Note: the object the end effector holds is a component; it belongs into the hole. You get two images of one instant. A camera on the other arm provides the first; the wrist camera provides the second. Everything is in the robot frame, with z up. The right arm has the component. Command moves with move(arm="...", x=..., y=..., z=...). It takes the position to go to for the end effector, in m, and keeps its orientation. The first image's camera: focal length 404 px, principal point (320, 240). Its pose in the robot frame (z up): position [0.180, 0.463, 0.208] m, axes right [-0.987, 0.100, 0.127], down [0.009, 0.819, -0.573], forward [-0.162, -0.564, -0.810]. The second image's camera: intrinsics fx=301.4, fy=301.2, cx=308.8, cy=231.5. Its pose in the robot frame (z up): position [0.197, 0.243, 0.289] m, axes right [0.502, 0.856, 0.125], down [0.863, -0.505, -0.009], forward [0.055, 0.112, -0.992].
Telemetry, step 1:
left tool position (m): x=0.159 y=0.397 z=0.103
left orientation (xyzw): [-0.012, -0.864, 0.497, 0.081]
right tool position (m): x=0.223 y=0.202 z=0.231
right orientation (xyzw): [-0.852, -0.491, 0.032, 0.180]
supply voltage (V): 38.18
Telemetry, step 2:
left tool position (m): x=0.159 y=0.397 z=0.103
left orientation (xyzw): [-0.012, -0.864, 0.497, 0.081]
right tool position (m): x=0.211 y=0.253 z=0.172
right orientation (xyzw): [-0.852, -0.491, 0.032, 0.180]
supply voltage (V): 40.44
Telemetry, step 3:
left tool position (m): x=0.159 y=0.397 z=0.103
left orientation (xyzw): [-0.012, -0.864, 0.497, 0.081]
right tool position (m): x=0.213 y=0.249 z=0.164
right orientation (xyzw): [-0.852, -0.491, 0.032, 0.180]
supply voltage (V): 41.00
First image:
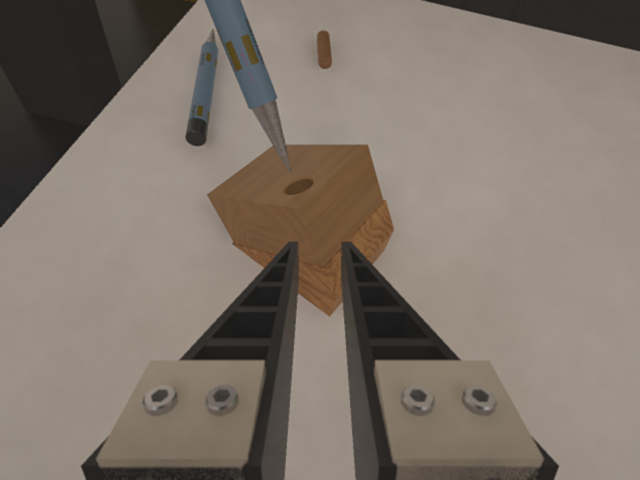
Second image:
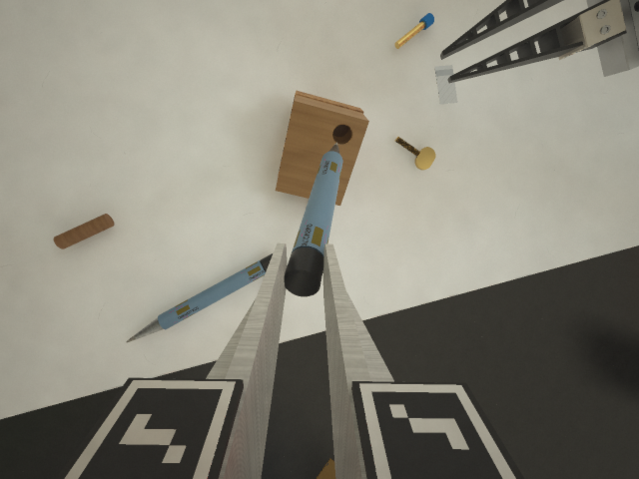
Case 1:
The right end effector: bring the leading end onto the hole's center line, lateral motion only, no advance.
move(arm="right", x=0.211, y=0.255, z=0.167)
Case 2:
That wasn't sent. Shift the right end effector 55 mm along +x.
move(arm="right", x=0.268, y=0.249, z=0.164)
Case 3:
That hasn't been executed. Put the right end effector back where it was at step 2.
move(arm="right", x=0.211, y=0.253, z=0.172)
